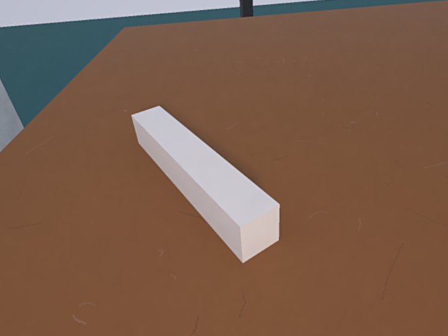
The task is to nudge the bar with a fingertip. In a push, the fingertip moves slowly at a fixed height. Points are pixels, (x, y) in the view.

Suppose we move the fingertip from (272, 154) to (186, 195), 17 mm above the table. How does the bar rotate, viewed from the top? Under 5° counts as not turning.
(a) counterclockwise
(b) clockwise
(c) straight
b
